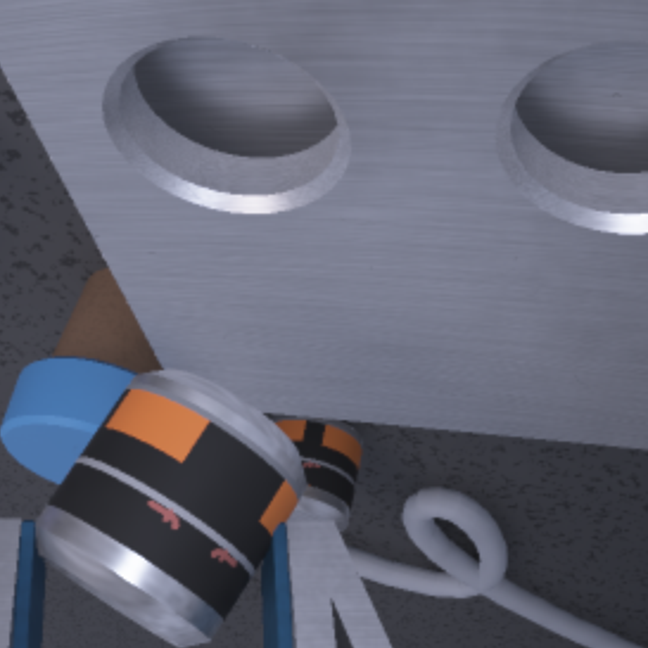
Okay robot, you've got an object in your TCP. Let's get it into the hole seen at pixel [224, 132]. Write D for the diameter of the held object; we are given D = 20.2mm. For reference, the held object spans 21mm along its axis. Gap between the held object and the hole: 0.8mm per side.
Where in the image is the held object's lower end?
(229, 418)
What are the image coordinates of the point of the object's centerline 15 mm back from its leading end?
(146, 545)
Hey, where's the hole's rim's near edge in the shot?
(240, 53)
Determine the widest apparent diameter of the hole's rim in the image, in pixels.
225
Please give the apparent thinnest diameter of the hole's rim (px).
149
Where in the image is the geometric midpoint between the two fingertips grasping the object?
(153, 545)
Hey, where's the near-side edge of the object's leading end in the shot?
(234, 394)
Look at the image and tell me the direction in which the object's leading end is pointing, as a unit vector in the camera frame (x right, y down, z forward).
[0.55, -0.81, 0.20]
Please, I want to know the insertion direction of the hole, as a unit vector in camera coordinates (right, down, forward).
[0.25, -0.88, 0.40]
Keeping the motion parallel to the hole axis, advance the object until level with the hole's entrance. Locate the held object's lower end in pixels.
(271, 244)
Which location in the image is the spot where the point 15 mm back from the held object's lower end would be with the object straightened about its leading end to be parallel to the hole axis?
(193, 559)
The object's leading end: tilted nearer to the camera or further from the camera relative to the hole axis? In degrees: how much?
11° nearer
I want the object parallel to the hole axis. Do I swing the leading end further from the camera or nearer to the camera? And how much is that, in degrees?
11° further
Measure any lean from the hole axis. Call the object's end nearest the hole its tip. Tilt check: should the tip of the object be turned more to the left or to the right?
left
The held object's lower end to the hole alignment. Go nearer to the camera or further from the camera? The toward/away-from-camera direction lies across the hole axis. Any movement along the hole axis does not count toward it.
Nearer
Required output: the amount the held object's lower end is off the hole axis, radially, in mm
17.5
